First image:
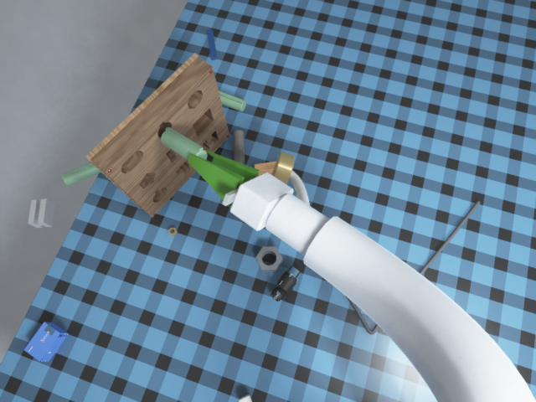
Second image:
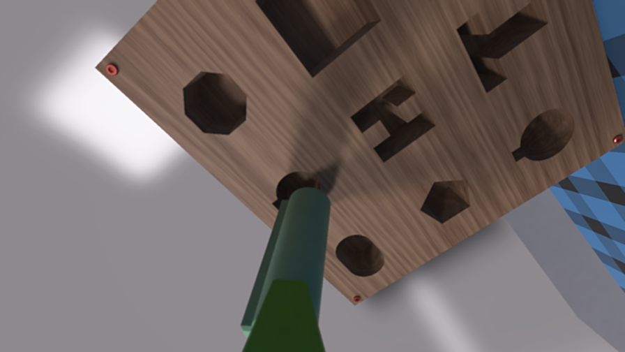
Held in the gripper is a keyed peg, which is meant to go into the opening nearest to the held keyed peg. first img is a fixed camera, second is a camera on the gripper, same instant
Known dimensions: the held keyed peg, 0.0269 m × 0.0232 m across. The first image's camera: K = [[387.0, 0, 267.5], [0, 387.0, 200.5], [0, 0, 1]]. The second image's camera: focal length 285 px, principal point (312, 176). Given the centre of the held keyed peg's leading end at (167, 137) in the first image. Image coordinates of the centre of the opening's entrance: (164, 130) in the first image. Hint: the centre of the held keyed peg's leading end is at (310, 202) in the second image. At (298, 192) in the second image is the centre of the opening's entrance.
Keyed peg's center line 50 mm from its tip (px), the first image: (190, 151)
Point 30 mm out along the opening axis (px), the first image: (179, 141)
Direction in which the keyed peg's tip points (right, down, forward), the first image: [-0.75, -0.47, 0.46]
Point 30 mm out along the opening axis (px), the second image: (301, 222)
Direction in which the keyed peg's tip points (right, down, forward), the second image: [0.12, -0.55, 0.83]
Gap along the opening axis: 9 mm
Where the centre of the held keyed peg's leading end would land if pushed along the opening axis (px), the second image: (309, 195)
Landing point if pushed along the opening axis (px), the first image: (162, 133)
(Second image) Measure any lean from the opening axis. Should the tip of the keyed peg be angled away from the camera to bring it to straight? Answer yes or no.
yes
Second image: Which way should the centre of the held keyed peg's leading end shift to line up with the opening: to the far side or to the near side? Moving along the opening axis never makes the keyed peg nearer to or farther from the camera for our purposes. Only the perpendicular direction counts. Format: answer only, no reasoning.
Near side
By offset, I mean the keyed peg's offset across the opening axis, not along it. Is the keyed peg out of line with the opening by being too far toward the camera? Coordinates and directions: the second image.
No
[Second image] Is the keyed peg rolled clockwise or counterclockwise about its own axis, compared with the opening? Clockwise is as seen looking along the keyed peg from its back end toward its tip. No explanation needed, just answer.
Clockwise
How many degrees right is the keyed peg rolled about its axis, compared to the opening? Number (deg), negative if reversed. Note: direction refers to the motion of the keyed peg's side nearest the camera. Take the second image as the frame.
33
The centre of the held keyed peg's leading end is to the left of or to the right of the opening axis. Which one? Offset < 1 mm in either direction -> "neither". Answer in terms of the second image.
Right
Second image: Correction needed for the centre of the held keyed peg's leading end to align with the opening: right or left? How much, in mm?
Left, 6 mm
